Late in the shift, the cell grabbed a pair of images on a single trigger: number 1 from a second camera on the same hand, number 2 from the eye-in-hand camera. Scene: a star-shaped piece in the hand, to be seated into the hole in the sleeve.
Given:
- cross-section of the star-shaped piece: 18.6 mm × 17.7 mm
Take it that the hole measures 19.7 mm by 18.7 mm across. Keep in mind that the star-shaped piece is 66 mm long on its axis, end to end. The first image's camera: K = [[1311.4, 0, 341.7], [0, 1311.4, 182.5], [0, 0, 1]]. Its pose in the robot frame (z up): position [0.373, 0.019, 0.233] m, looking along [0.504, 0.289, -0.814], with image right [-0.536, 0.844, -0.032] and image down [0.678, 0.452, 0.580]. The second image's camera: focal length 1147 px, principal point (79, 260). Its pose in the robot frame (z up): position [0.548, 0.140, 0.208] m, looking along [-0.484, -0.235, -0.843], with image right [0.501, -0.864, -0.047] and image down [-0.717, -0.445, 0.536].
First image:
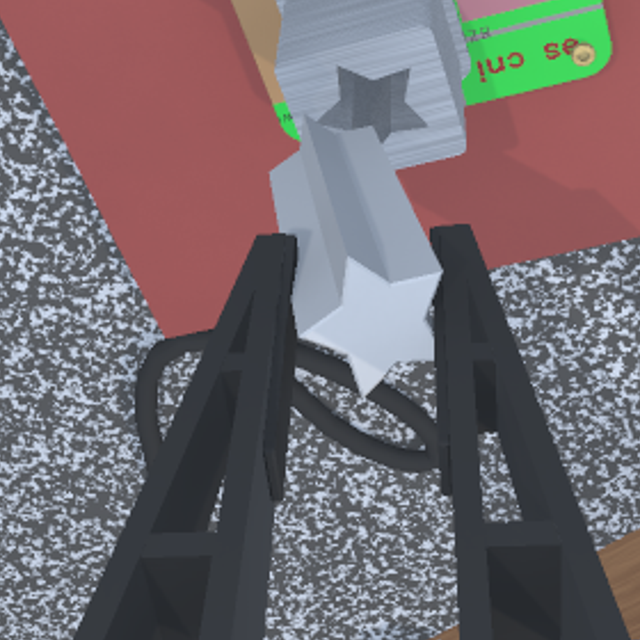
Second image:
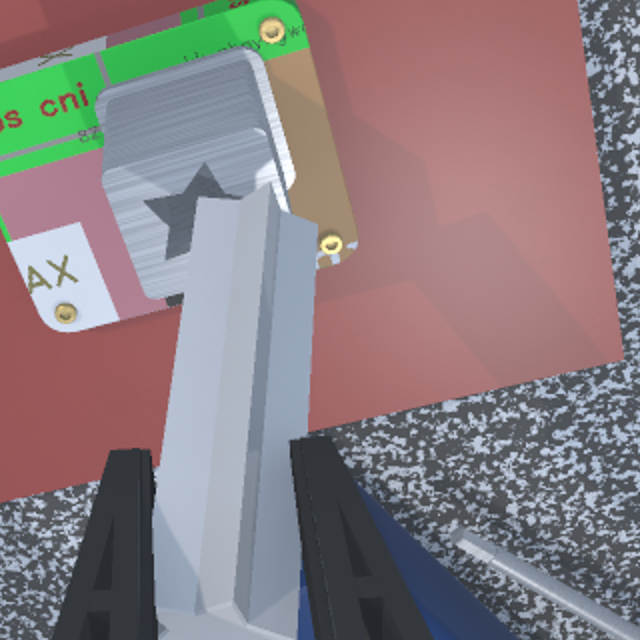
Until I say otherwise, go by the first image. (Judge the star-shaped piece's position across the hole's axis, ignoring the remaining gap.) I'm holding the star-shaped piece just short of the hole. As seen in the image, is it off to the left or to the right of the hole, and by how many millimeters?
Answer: To the left, 7.0 mm

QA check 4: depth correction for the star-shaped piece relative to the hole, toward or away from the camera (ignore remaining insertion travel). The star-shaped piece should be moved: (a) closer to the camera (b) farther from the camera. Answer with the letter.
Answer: a

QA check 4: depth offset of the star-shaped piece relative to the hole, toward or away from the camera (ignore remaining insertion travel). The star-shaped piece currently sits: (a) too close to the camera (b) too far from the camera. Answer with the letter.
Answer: b

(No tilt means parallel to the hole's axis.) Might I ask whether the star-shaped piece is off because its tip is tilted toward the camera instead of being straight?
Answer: No

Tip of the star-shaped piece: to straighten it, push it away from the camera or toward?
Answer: Toward

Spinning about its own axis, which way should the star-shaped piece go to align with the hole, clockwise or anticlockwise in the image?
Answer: It should go anticlockwise.

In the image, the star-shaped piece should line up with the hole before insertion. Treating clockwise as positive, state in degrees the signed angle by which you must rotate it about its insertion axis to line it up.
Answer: -12°

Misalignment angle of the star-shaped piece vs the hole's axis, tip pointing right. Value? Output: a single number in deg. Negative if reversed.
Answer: -7

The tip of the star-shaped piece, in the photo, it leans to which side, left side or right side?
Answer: left
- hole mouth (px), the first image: (372, 109)
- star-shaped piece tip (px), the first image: (327, 164)
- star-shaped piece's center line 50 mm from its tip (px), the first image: (364, 277)
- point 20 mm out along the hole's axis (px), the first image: (370, 177)
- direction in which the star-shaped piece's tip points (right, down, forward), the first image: [-0.11, -0.31, 0.95]
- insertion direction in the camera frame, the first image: [0.03, -0.58, 0.81]
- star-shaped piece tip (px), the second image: (252, 221)
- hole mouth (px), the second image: (202, 217)
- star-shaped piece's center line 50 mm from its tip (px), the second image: (223, 515)
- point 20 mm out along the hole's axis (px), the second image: (208, 286)
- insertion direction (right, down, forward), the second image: [0.05, -0.54, 0.84]
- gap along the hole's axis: 9.5 mm
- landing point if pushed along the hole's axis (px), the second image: (248, 191)
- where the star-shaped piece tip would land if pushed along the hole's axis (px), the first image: (330, 132)

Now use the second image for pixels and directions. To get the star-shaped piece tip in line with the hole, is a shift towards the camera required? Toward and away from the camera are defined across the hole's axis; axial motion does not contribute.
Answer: no

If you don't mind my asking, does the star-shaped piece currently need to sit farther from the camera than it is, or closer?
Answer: farther
